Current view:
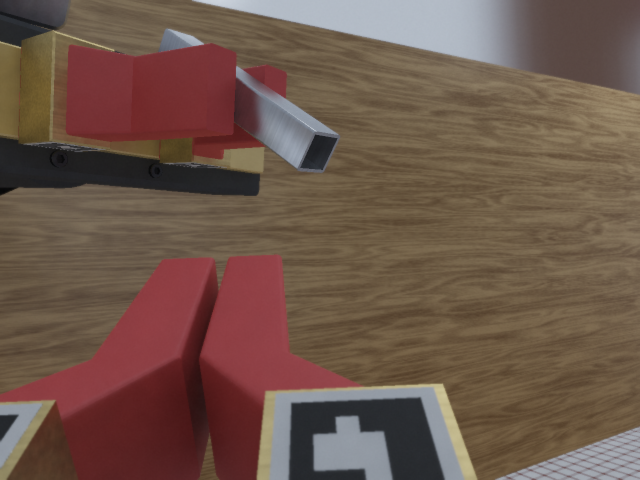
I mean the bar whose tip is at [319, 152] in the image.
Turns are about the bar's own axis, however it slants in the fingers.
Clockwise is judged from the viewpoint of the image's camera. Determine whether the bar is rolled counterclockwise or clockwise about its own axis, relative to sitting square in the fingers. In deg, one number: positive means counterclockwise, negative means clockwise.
3
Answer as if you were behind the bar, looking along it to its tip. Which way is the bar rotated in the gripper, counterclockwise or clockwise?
clockwise
